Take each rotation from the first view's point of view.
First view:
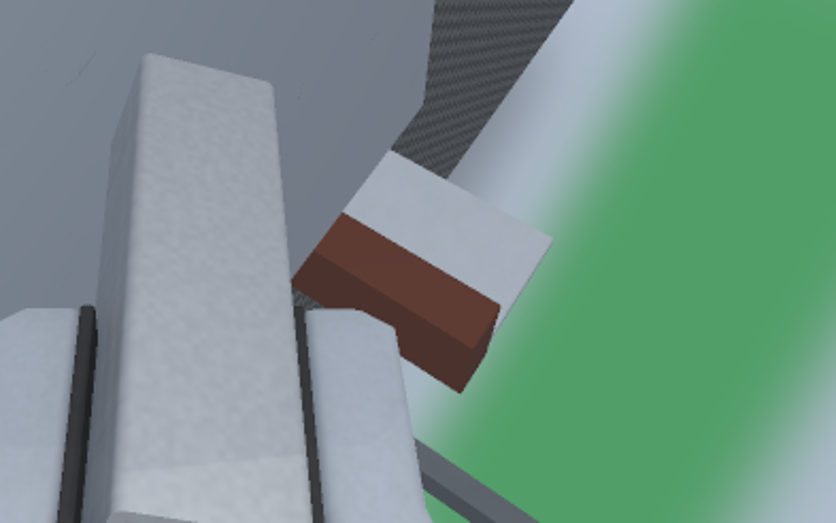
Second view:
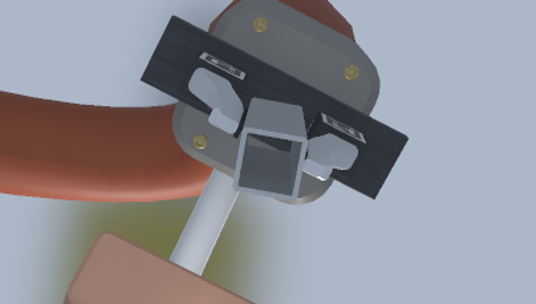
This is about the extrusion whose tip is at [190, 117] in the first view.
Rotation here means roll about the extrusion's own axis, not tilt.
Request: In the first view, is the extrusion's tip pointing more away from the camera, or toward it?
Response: Away
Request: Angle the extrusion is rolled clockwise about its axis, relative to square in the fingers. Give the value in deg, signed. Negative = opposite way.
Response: 17
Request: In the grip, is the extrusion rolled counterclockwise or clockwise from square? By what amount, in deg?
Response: 17° clockwise
